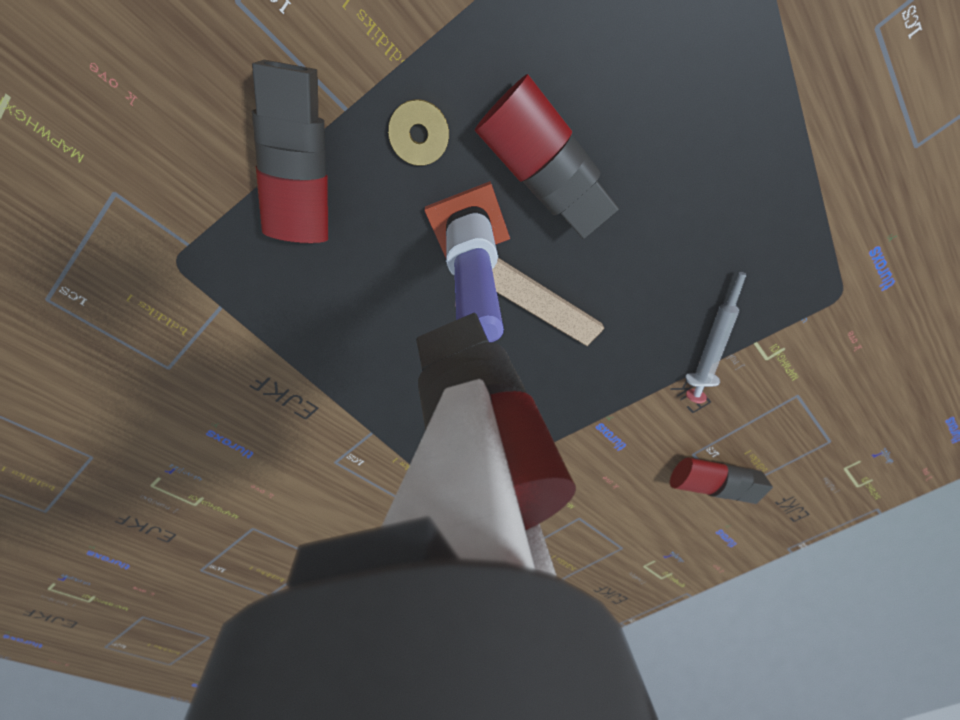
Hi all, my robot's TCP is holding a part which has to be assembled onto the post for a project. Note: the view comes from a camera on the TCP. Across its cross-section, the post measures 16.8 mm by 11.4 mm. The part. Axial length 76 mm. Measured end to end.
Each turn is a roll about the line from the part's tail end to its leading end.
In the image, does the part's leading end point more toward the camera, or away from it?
Away
